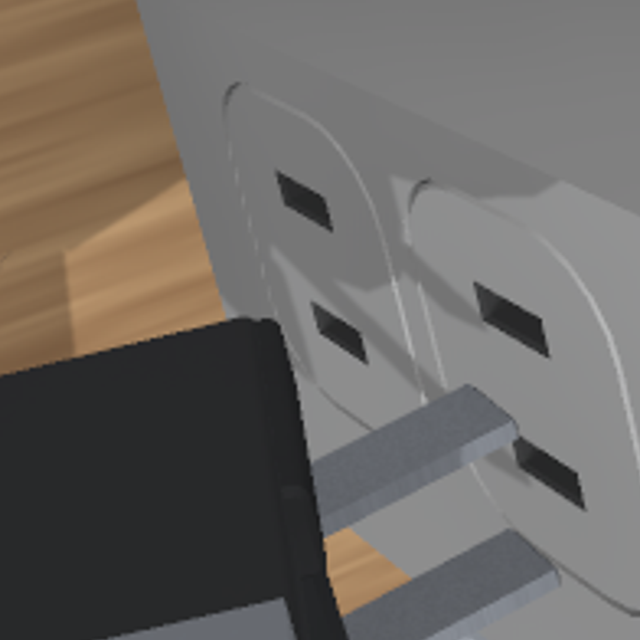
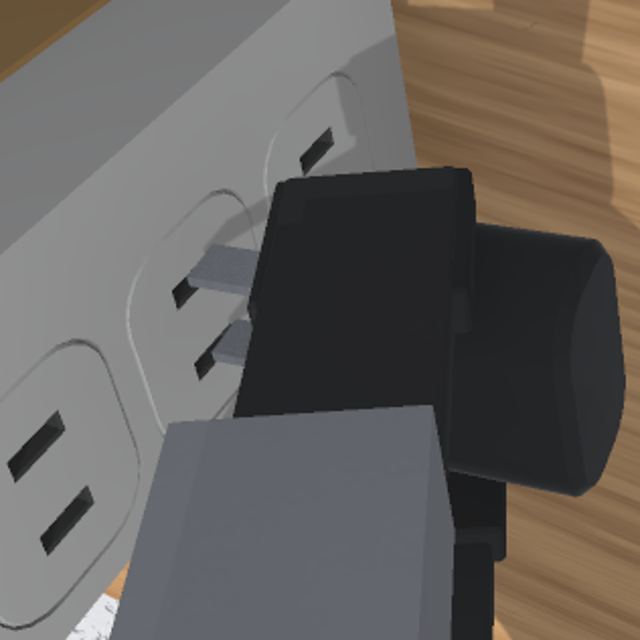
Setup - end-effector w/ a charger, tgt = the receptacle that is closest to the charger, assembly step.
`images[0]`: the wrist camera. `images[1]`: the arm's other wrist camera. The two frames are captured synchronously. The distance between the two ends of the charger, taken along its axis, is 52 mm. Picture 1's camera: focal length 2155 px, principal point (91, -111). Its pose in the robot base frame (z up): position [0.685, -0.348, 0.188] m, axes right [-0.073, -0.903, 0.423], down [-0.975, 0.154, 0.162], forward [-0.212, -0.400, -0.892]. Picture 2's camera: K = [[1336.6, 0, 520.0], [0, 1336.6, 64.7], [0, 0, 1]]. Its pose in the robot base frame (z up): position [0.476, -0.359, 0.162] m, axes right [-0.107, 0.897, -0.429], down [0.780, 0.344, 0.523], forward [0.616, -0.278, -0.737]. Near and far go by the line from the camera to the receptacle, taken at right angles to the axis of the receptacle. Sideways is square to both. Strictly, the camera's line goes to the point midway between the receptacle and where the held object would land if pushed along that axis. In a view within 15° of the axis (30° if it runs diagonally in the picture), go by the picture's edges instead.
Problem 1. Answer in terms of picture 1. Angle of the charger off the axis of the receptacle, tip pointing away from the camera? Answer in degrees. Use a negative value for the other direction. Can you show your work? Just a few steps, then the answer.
If it were straight, the charger would be seen about 67° from end-on
It's seen about 72° from end-on
Its tail end leans 72 - 67 = 5° further from the camera, so its tip points nearer to the camera
Answer: -5
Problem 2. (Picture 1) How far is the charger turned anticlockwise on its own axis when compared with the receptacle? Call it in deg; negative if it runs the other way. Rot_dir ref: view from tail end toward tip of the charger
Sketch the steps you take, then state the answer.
Across its tip, its midline runs from (494, 399) to (540, 562)
Matched to the receptacle, that would run from (494, 399) to (540, 562)
So it's rolled about 0°
Answer: 0
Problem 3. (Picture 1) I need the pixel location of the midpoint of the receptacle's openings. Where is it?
(529, 395)
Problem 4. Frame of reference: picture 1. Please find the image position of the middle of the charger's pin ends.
(517, 482)
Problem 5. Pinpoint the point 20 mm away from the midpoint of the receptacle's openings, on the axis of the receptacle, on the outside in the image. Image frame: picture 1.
(298, 523)
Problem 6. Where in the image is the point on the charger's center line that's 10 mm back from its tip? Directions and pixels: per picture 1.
(398, 544)
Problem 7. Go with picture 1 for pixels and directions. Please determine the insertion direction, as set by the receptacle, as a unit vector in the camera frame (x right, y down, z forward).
[0.87, -0.36, 0.35]
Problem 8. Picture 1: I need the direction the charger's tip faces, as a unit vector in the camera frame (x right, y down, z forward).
[0.89, -0.37, 0.25]
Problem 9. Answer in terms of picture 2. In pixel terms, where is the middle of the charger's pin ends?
(211, 302)
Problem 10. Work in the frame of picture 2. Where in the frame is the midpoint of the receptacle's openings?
(205, 316)
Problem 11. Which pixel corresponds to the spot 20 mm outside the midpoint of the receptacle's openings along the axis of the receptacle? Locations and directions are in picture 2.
(334, 355)
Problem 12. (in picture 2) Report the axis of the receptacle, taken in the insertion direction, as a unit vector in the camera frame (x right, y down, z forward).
[-0.90, -0.17, 0.40]
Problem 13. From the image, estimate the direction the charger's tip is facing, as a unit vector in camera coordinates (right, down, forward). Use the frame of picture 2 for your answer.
[-0.93, -0.09, 0.35]
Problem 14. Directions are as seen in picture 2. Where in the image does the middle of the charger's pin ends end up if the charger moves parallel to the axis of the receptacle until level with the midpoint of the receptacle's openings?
(190, 296)
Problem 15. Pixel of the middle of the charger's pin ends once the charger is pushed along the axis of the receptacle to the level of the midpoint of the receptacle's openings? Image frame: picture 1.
(555, 460)
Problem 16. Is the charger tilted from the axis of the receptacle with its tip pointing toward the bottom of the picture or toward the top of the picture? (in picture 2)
Down
